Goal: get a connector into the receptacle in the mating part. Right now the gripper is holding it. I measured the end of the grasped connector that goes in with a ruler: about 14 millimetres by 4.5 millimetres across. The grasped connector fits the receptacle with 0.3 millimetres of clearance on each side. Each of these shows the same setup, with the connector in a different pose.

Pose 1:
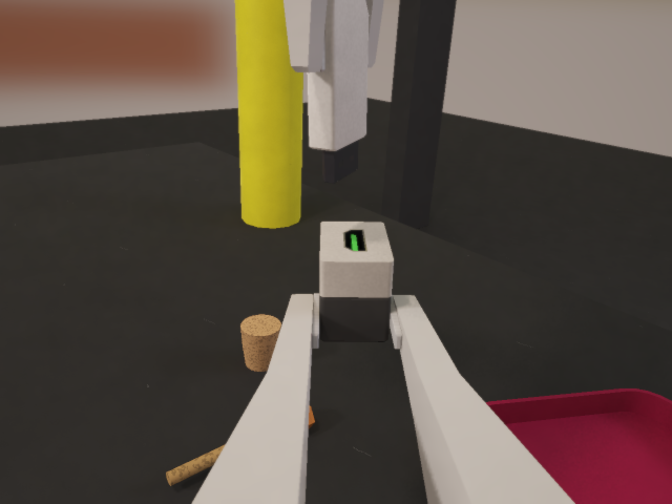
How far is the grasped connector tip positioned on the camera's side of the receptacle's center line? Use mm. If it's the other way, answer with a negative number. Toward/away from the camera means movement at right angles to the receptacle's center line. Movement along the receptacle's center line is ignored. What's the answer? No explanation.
-3.5
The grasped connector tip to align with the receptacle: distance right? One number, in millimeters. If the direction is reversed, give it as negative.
4.6

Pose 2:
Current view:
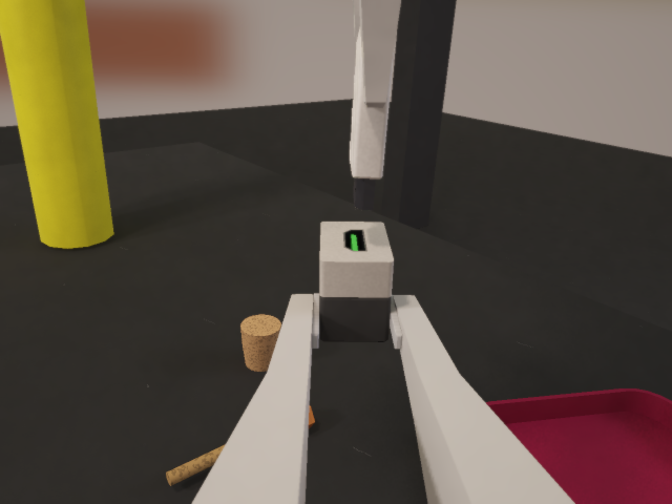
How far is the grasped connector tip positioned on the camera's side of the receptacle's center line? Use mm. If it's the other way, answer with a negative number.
-0.1
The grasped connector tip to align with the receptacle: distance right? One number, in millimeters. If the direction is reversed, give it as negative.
-1.7

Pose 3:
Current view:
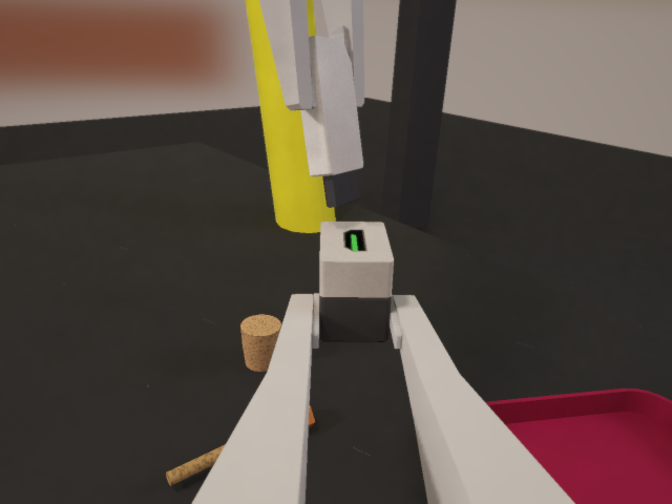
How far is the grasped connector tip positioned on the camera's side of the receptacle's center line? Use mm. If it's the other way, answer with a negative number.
-12.1
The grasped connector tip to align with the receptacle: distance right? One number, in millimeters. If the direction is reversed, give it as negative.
3.8

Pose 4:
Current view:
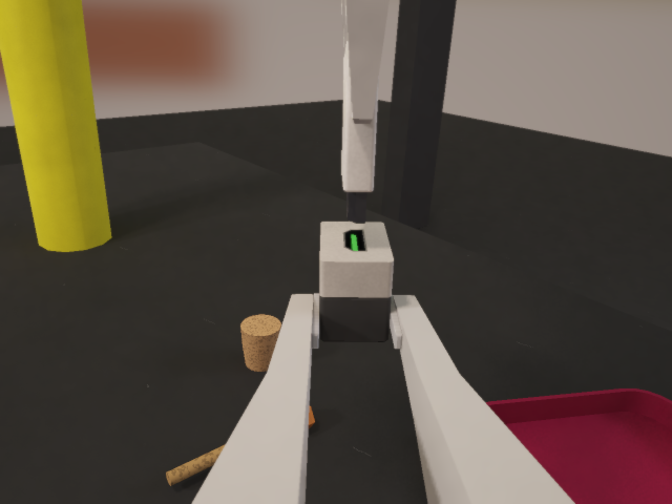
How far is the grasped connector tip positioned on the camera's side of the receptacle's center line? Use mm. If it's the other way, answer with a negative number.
0.0
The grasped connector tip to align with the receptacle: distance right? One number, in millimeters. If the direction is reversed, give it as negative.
0.0

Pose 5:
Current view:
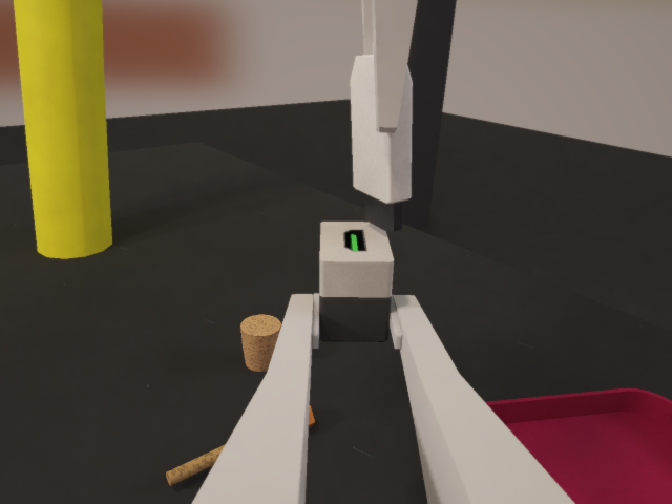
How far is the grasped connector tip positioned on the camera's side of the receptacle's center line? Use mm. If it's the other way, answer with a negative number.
-7.6
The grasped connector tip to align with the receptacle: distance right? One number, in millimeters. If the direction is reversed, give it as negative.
-7.2

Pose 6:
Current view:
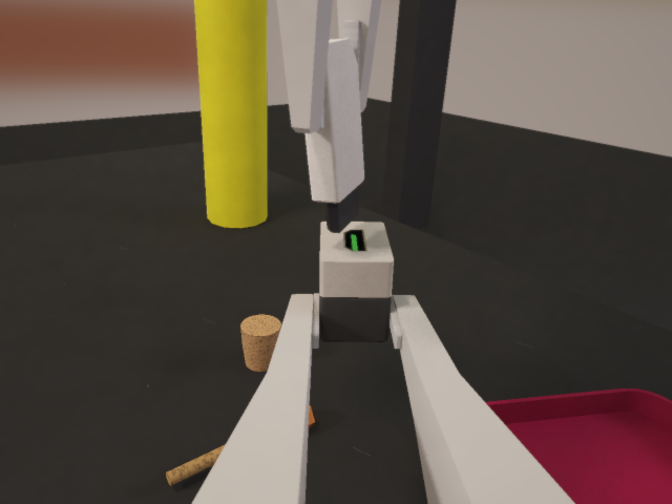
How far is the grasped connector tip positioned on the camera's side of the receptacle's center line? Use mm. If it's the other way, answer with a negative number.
2.1
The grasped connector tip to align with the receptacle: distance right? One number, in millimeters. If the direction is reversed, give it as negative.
3.4

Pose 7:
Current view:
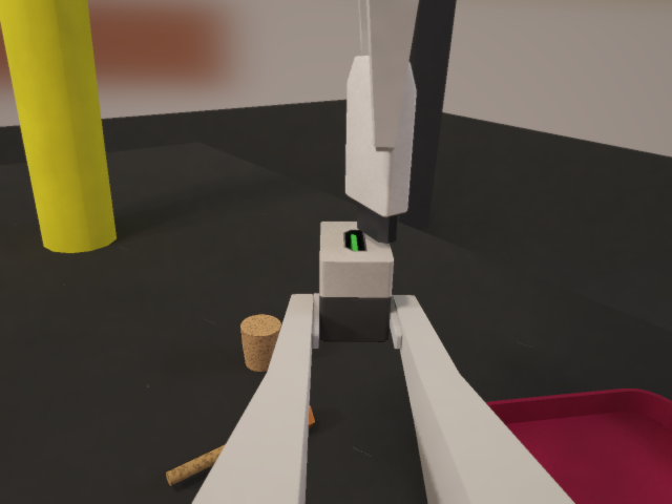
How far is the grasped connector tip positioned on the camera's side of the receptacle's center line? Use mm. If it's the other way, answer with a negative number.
-0.5
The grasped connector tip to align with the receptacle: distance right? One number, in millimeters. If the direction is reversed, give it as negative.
-5.1

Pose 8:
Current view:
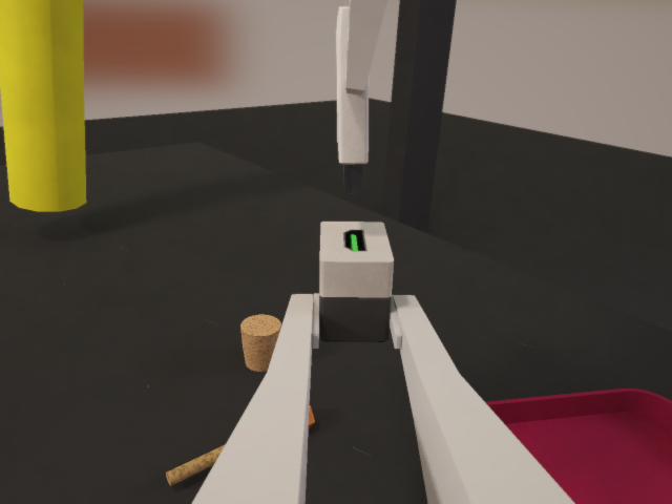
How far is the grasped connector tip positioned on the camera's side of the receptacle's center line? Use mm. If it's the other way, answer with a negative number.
-7.5
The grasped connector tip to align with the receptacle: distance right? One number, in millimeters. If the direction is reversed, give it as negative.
1.1
